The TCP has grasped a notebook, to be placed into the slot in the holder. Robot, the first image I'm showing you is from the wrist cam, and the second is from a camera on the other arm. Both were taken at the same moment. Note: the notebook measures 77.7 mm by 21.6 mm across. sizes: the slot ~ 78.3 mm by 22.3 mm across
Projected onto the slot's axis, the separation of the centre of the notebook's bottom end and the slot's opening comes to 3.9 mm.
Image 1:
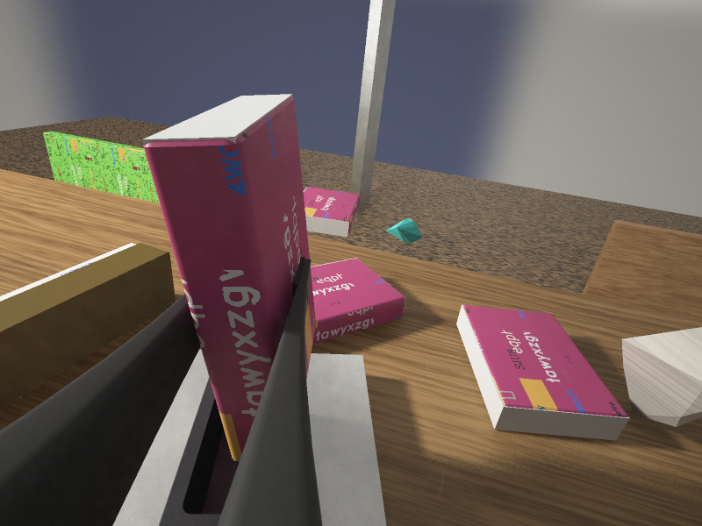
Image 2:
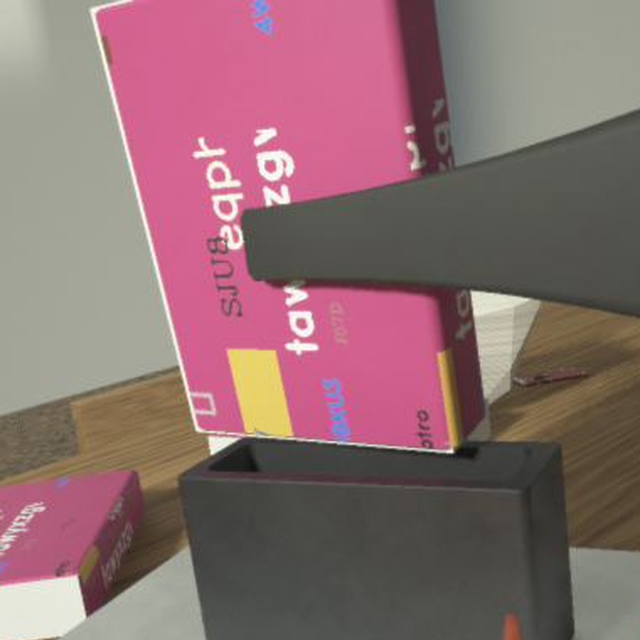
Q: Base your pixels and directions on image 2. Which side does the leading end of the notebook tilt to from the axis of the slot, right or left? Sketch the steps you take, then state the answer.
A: Leading end at (335, 425)
50 mm back along its center line: (299, 236)
If it were straight, that would be at (309, 231)
The difference has a component of 10.5 px left
At about 4.11 px/mm, that's 10.5 / 4.11 = 2.6 mm
Its back end leans asin(2.6 / 50) = 3° that way, so its leading end points right
Final answer: right

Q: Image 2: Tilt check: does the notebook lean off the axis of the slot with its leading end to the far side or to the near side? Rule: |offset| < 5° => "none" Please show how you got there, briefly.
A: If it were straight, the notebook would be seen about 75° from end-on
It's seen about 67° from end-on
Its back end leans 75 - 67 = 8° to the near side, so its leading end points to the far side
Final answer: far side

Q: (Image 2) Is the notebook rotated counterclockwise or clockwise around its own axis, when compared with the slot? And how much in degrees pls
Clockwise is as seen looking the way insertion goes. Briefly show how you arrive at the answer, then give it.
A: Across its leading end, its midline runs from (219, 416) to (472, 435)
Matched to the slot, that would run from (211, 422) to (477, 428)
So it's rolled about 6° clockwise
Final answer: 6° clockwise

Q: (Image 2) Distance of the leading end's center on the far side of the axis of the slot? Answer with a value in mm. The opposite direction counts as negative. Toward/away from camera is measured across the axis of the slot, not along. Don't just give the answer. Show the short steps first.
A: Image 2: leading end at (335, 425), slot at (362, 459)
Image 1: leading end at (282, 379), slot at (239, 411)
Let g be the gap along the axis, d the offset away from image 2's camera, and s the offset to the right in image 2
s ≈ -5.8 mm
In image 2 it looks 9.8 mm out along the axis: 0.95 g + 0.3 d = 9.8
In image 1 it looks 17.7 mm across the axis (right is positive): 0.96 d + 0.27 s = 17.7
Solving: g = 4.0 mm, d = 20.1 mm
Final answer: 20.1

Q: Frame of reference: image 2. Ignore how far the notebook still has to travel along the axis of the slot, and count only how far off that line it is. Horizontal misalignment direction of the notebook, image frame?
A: left
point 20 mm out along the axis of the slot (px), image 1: (238, 374)
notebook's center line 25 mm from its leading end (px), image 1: (274, 333)
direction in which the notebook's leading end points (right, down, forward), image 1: [0.03, 0.87, 0.49]
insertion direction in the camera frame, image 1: [-0.10, 0.88, 0.46]
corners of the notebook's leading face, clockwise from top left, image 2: (197, 431), (239, 402), (487, 417), (455, 453)
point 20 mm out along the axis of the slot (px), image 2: (352, 379)
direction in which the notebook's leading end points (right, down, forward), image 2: [0.17, 0.91, 0.37]
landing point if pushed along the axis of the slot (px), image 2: (337, 439)
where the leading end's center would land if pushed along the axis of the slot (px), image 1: (281, 386)

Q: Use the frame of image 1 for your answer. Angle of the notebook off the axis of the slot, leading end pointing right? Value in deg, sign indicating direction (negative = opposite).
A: 8
